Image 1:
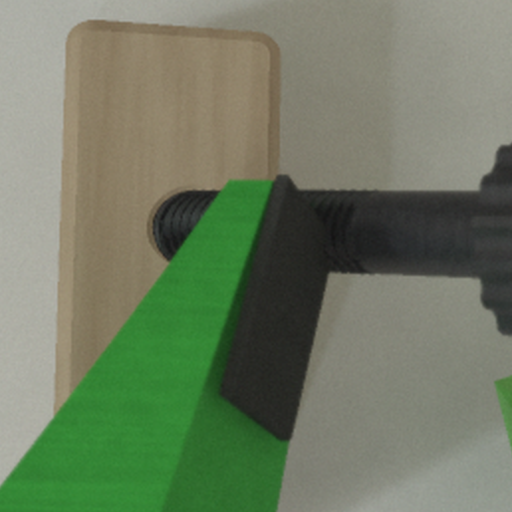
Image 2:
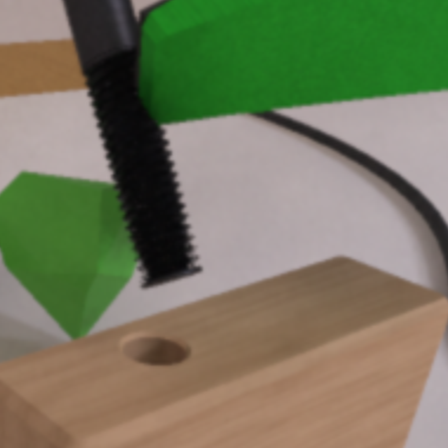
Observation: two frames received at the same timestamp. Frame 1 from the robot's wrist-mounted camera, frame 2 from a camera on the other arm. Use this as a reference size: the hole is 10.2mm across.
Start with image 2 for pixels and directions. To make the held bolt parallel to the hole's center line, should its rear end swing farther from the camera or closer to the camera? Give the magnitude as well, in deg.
closer, 26°
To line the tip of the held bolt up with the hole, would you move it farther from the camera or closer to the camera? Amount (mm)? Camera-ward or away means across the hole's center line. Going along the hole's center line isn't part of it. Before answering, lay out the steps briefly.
Tip at [172, 280], hole at [154, 347]
Gap along the axis ≈ 12.2 mm
Pushed straight in, it lands at [162, 351]
Its miss has a component of 2.5 px closer to the camera
Scale that way ≈ 2.94 px/mm
Offset = 2.5 / 2.94 = 0.9 mm
=> farther, 0.9 mm
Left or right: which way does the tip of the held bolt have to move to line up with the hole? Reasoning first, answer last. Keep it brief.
Tip at [172, 280], hole at [154, 347]
Gap along the axis ≈ 12.2 mm
Pushed straight in, it lands at [162, 351]
Its miss has a component of 8.3 px right
Scale that way ≈ 6.33 px/mm
Offset = 8.3 / 6.33 = 1.3 mm
=> left
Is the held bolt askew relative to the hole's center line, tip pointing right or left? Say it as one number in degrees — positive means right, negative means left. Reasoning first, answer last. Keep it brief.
Tip at [172, 280]
30 mm back along its center line: [119, 85]
If it were straight, that would be at [201, 69]
The difference has a component of 82.4 px left
At about 7.19 px/mm, that's 82.4 / 7.19 = 11.5 mm
Its rear end leans asin(11.5 / 30) = 23° that way, so its tip points right
=> 23
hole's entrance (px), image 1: [194, 226]
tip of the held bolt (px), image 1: [187, 228]
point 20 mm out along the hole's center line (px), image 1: [204, 225]
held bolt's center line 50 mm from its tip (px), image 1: [496, 234]
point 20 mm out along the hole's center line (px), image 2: [170, 228]
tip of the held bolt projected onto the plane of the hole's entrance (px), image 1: [182, 228]
